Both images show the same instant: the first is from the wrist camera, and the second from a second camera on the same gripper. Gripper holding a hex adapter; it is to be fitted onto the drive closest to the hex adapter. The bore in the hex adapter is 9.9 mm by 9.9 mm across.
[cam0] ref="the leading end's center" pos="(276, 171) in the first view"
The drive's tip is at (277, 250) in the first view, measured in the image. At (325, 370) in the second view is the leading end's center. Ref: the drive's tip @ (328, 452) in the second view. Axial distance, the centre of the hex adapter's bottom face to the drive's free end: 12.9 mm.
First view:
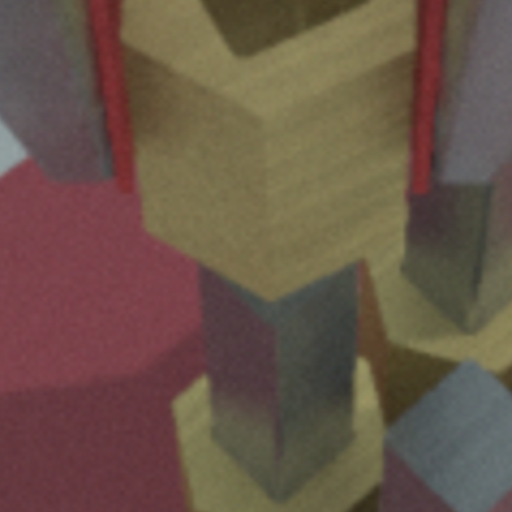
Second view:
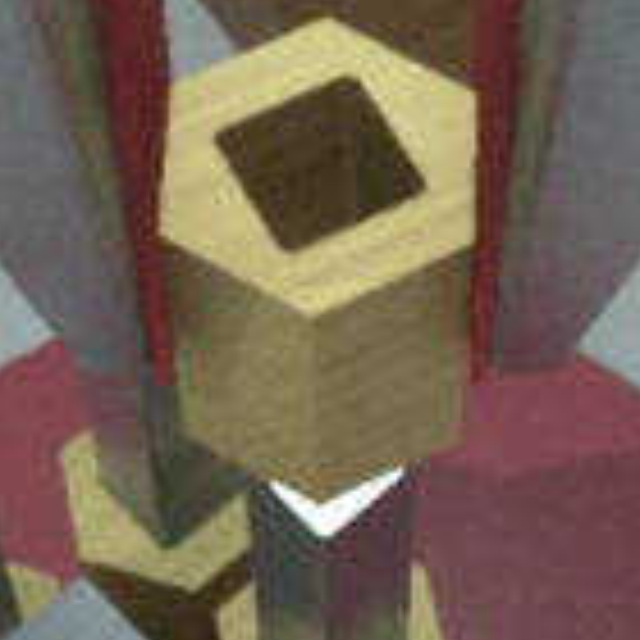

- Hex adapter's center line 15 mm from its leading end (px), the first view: (273, 66)
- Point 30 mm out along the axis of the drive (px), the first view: (272, 51)
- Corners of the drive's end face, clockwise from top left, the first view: (191, 247), (281, 173), (364, 253), (273, 330)
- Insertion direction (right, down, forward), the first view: [0.00, 0.53, 0.85]
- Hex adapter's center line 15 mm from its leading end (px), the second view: (322, 260)
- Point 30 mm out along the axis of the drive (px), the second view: (322, 243)
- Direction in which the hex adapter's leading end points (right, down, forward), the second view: [0.00, 0.53, 0.85]
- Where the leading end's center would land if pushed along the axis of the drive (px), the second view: (327, 453)
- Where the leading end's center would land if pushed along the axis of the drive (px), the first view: (278, 249)

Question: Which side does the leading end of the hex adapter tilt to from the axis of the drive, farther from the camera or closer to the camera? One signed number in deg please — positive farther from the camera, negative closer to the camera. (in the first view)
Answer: 0

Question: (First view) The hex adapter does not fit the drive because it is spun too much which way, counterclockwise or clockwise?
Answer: clockwise

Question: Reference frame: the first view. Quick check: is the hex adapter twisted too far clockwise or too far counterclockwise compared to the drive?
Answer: clockwise
